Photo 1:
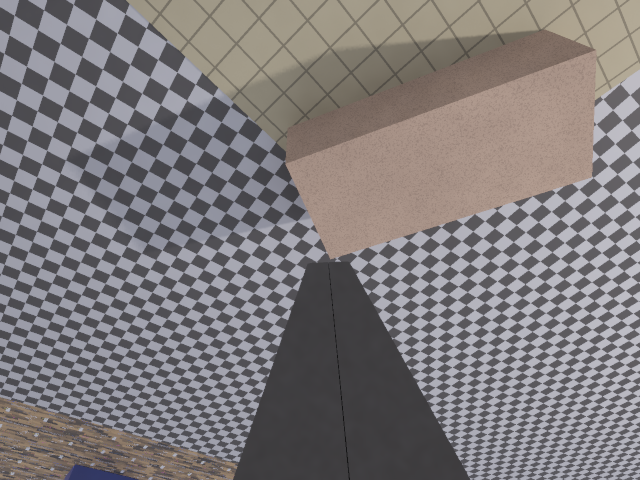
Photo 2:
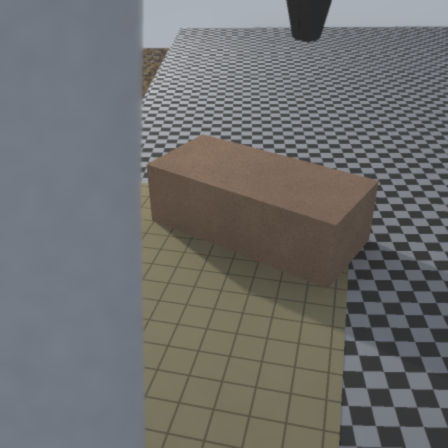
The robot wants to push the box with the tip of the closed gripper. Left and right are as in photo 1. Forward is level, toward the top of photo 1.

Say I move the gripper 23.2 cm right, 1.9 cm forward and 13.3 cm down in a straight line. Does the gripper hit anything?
No.
